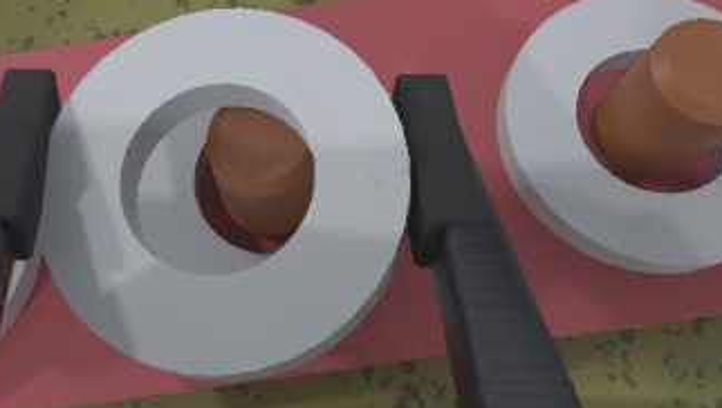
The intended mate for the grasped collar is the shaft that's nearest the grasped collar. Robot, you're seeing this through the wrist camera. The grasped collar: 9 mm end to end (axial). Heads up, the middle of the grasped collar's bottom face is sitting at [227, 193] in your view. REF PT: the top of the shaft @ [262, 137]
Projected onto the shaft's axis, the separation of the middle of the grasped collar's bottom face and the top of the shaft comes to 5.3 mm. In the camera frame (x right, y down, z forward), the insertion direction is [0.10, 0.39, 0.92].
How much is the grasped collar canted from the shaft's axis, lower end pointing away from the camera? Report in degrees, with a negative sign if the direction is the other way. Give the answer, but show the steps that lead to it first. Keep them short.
Lower end at [227, 193]
10 mm back along its center line: [213, 171]
If it were straight, that would be at [221, 174]
The difference has a component of 4.5 px farther from the camera
At about 7.09 px/mm, that's 4.5 / 7.09 = 0.6 mm
Its upper end leans asin(0.6 / 10) = 3° that way, so its lower end points closer to the camera
Final answer: -3
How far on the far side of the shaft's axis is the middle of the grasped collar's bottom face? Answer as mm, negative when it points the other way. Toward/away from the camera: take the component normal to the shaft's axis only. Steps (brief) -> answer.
Lower end at [227, 193], shaft at [262, 137]
Gap along the axis ≈ 5.3 mm
Pushed straight on, it lands at [230, 201]
Its miss has a component of 56.3 px closer to the camera
Scale that way ≈ 6.24 px/mm
Offset = 56.3 / 6.24 = 9.0 mm
Final answer: -9.0
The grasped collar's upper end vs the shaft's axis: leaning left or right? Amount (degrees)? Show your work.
Lower end at [227, 193]
10 mm back along its center line: [213, 171]
If it were straight, that would be at [221, 174]
The difference has a component of 7.2 px left
At about 7.34 px/mm, that's 7.2 / 7.34 = 1.0 mm
Its upper end leans asin(1.0 / 10) = 6° that way, so its lower end points right
Final answer: 6 deg left
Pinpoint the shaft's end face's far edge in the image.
[252, 96]
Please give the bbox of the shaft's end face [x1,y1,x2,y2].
[217, 95, 307, 180]
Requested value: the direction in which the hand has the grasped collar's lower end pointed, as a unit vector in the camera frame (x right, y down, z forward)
[0.21, 0.42, 0.88]
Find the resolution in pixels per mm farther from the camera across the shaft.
6.1
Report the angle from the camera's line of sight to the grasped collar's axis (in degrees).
20
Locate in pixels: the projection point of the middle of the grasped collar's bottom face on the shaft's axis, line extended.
[260, 126]
